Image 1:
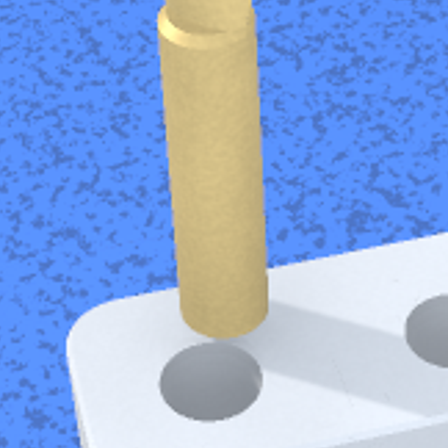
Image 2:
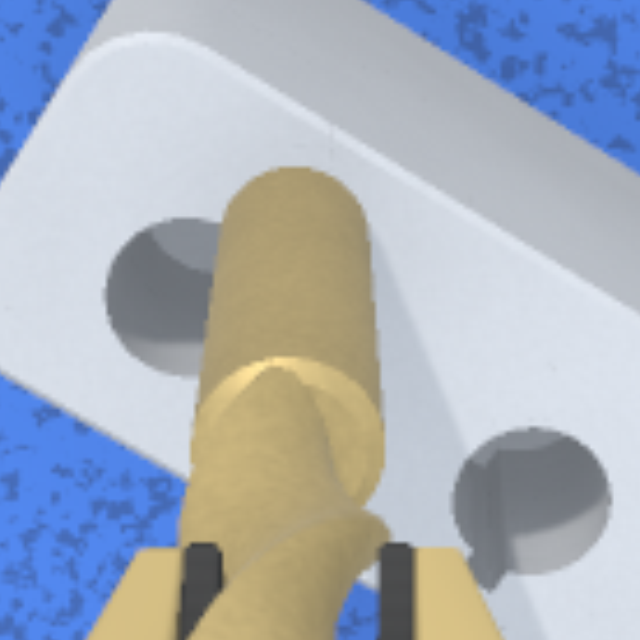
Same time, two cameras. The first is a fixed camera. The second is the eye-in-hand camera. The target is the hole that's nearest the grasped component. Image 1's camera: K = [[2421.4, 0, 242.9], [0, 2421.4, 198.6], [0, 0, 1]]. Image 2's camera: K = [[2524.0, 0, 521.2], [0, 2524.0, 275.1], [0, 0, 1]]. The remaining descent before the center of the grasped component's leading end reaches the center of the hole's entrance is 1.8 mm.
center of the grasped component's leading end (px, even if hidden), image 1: [224, 313]
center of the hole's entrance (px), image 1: [211, 381]
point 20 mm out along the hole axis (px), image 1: [201, 276]
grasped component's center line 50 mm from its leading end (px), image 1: [206, 15]
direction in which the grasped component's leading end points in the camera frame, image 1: [0.04, 0.74, 0.67]
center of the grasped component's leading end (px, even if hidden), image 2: [294, 235]
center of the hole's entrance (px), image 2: [189, 298]
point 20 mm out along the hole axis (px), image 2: [164, 383]
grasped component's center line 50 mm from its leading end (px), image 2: [288, 452]
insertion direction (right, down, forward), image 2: [-0.04, -0.30, 0.95]
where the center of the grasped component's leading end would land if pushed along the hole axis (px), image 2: [296, 228]
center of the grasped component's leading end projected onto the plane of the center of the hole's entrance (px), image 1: [225, 322]
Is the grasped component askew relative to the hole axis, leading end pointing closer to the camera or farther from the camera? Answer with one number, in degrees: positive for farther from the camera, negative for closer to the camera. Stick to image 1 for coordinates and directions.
-3
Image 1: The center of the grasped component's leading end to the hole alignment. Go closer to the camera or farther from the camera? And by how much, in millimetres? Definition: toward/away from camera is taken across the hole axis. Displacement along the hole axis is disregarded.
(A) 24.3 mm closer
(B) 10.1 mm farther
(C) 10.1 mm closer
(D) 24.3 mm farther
C
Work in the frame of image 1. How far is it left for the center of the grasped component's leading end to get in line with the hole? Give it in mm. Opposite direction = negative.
2.6
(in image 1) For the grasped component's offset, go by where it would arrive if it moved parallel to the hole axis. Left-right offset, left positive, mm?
-2.6 mm
